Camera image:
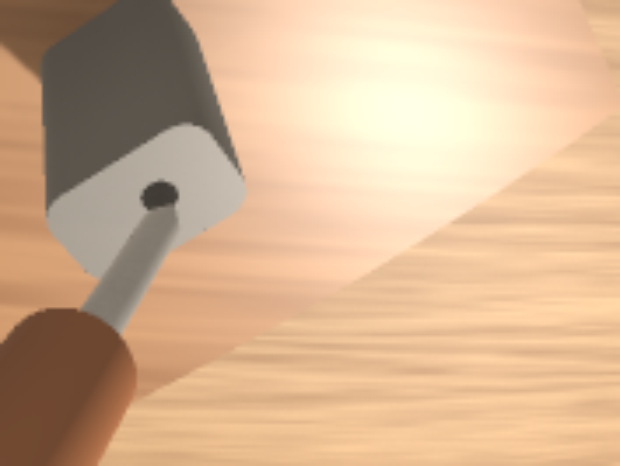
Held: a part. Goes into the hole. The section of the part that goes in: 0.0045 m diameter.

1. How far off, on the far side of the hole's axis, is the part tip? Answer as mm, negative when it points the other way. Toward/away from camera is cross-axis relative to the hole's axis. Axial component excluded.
-3.5
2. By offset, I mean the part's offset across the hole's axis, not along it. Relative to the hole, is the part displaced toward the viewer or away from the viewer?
Toward the viewer
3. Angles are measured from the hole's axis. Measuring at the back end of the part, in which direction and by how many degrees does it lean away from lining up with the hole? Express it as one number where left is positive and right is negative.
+15°
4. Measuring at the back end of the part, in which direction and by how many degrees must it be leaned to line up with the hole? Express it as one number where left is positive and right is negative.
-15°
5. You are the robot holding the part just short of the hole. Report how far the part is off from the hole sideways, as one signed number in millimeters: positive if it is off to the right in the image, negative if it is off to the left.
+1.3 mm
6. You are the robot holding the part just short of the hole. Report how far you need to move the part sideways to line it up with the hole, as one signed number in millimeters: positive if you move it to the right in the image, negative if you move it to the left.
-1.3 mm
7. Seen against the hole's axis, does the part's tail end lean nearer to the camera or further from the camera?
Nearer
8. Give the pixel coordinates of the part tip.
(172, 207)
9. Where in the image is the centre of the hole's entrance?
(159, 197)
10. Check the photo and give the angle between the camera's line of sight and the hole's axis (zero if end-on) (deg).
35°
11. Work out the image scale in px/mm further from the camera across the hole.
6.5
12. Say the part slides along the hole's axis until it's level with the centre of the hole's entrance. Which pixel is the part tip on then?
(165, 172)
